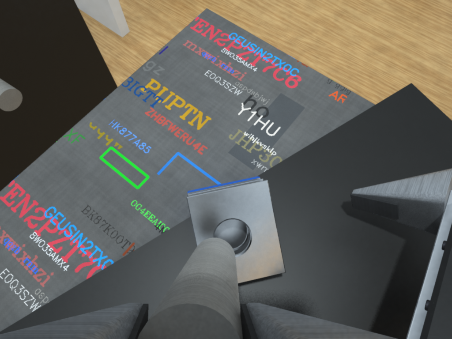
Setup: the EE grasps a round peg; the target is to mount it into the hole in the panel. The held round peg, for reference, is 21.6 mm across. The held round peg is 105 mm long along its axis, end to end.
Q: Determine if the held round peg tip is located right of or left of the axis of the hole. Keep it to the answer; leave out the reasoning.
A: left
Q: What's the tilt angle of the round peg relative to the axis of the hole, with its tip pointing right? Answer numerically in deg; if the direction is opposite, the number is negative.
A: 5
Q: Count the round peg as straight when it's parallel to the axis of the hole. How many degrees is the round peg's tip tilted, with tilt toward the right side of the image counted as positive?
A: 5°
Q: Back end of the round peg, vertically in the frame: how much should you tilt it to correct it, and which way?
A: 6°, down
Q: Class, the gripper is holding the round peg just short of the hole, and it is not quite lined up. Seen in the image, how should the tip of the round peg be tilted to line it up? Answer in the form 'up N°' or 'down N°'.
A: up 6°
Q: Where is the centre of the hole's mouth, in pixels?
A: [232, 237]
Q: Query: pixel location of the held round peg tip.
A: [214, 259]
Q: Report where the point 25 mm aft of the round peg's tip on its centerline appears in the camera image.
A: [211, 270]
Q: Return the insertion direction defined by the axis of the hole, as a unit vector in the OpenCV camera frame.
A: [-0.08, -0.03, 1.00]
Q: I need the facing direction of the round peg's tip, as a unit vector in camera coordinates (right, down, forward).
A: [0.01, 0.08, 1.00]
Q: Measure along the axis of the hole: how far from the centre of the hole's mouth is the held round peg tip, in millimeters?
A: Can't tell exactly from nearly end-on: probably 32 to 55 mm. A side view would help.
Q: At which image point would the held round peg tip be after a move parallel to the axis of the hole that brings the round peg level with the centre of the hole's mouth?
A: [211, 239]
